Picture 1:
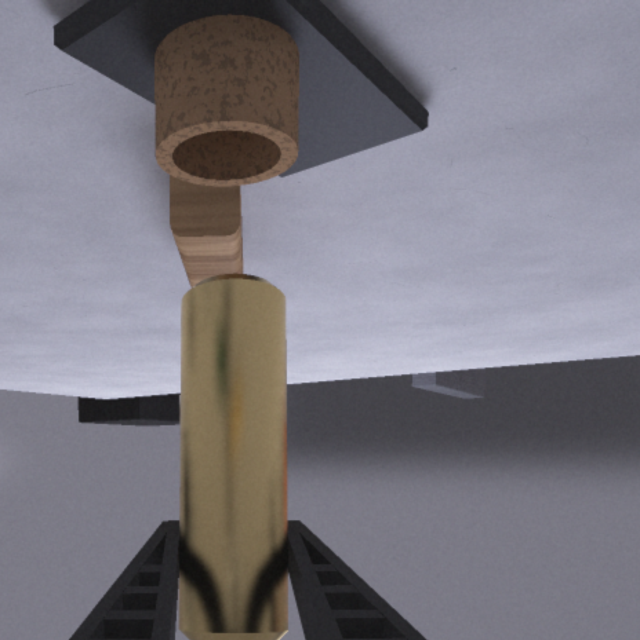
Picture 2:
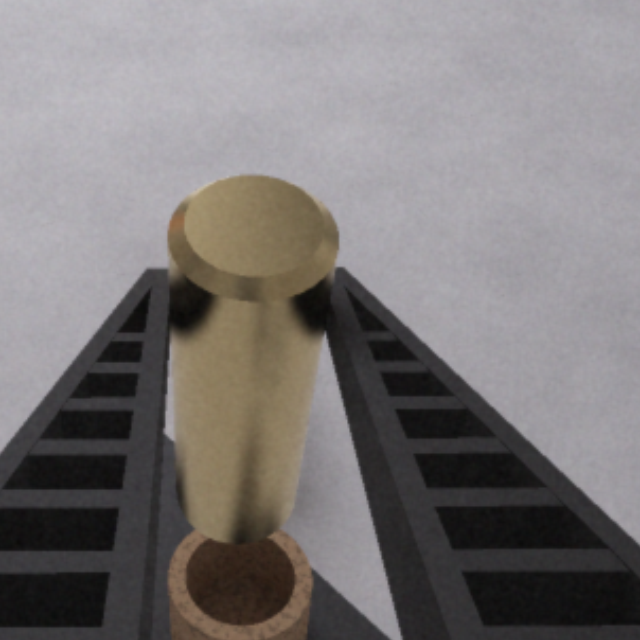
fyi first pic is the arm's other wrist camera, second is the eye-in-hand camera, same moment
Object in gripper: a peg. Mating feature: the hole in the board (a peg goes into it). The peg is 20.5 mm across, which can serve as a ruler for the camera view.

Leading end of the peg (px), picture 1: (233, 293)
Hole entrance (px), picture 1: (226, 157)
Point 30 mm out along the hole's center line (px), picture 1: (226, 317)
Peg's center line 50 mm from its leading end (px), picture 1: (233, 548)
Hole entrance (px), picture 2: (240, 576)
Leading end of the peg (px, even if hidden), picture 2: (235, 493)
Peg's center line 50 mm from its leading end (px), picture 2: (247, 313)
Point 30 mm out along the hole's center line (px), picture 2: (243, 472)
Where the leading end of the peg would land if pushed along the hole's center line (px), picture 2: (233, 580)
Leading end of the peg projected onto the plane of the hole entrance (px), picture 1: (233, 155)

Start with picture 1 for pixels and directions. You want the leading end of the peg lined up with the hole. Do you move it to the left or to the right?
Left

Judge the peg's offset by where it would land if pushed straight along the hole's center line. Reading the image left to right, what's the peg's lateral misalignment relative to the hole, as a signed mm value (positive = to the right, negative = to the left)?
+1.4 mm

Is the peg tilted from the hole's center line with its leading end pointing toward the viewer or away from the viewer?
Away

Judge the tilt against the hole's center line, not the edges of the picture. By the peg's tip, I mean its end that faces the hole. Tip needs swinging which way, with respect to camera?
Toward the camera.

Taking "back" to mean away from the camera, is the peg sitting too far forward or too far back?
too far forward

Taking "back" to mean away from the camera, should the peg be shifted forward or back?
back

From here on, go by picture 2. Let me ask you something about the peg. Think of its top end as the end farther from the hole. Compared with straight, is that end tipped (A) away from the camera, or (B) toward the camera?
B

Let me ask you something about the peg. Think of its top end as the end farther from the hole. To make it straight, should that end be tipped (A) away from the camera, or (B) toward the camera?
A

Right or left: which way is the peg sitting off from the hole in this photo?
left

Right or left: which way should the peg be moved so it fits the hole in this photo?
right

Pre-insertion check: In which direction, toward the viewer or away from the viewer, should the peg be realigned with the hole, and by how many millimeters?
Away from the viewer, 0.9 mm

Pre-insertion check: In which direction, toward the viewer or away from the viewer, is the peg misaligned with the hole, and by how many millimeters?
Toward the viewer, 0.9 mm
